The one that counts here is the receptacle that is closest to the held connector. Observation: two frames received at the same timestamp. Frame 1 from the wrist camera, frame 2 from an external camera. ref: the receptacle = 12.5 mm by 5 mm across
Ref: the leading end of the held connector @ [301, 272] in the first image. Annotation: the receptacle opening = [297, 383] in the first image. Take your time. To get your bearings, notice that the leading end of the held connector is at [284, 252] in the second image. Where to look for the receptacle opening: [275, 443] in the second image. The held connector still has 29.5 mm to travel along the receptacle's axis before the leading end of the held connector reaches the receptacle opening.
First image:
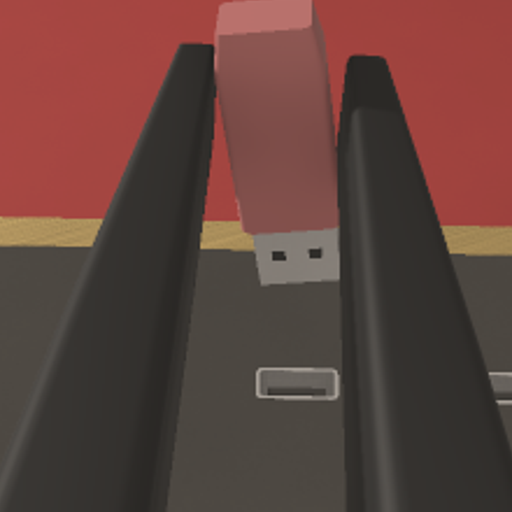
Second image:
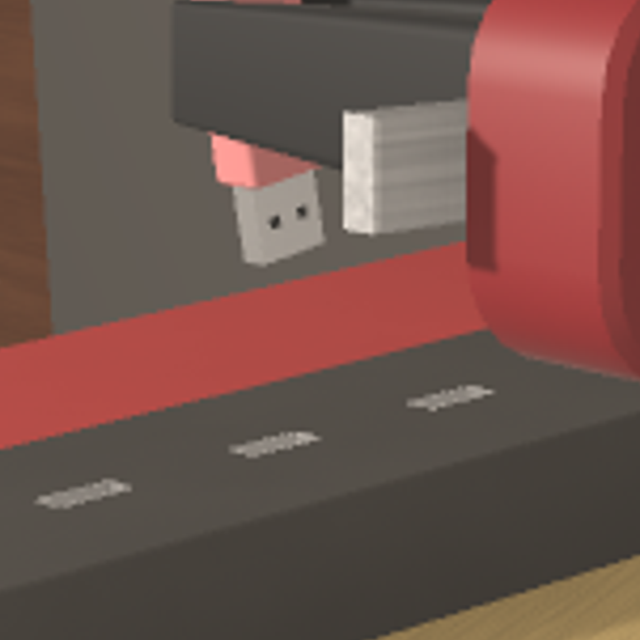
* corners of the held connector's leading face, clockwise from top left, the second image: [243, 262], [305, 239], [325, 243], [263, 266]
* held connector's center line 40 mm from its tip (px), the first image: [268, 45]
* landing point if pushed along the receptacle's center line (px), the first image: [299, 404]
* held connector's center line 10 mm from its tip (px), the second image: [274, 187]
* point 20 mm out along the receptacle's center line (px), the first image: [298, 296]
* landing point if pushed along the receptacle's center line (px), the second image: [294, 447]
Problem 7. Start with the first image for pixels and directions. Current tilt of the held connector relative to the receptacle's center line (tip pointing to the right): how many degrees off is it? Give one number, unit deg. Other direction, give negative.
7
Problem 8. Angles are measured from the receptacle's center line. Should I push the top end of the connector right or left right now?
Right
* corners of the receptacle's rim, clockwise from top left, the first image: [260, 370], [334, 371], [335, 396], [258, 395]
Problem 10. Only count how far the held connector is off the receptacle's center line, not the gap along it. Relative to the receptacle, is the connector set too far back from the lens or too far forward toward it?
Too far forward toward the lens, 4.1 mm.
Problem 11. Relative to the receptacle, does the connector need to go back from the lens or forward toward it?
Back from the lens, 4.1 mm.
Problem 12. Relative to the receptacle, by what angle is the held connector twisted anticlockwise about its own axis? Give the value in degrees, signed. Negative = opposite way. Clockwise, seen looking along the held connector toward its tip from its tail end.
0
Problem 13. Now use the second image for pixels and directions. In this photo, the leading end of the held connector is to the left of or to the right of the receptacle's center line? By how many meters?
right, 0.0029 m
